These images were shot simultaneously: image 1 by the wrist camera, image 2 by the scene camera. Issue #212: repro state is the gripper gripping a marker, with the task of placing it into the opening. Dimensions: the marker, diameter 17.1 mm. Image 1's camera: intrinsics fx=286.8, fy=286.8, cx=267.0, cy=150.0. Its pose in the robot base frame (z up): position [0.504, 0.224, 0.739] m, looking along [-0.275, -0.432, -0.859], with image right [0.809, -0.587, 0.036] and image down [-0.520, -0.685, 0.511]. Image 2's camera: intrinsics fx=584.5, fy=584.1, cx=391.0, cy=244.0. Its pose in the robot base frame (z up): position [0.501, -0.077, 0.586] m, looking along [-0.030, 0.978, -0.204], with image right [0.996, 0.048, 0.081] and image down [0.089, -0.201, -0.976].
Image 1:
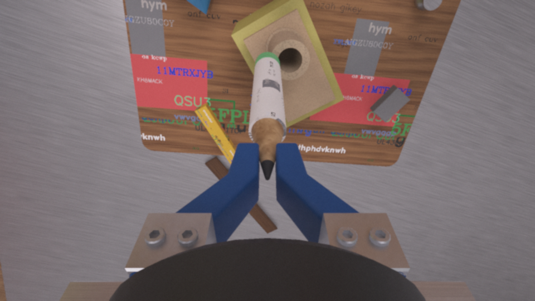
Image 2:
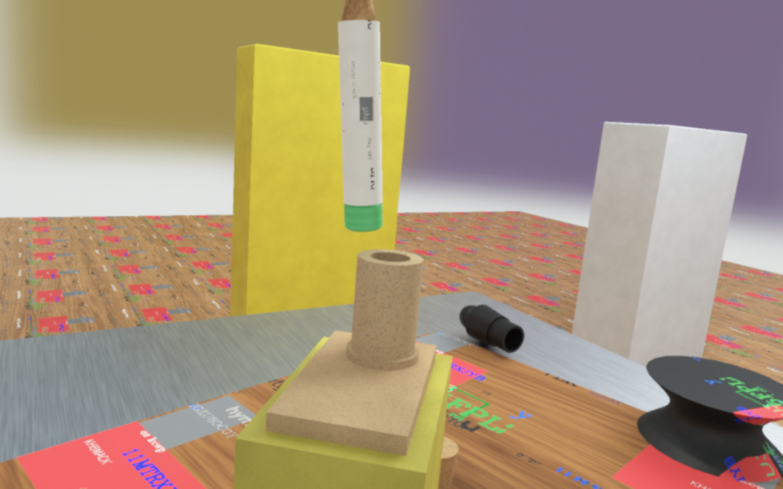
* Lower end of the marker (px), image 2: (363, 227)
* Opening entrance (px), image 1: (290, 60)
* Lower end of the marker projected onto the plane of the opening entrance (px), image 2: (362, 249)
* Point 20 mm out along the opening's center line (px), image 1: (293, 67)
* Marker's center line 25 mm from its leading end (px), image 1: (267, 78)
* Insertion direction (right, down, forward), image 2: [-0.08, 0.98, 0.20]
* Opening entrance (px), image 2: (390, 256)
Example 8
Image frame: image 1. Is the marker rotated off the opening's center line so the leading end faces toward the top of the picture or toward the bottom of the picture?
Up
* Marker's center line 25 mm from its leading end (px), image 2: (362, 172)
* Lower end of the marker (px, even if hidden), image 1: (267, 63)
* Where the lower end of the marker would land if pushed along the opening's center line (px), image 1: (267, 60)
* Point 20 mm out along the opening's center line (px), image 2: (394, 211)
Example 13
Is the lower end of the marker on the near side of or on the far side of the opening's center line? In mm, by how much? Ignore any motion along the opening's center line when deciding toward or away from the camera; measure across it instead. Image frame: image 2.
10.7 mm to the far side
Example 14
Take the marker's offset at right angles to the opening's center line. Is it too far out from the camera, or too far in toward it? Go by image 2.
Too far out from the camera, 10.7 mm.
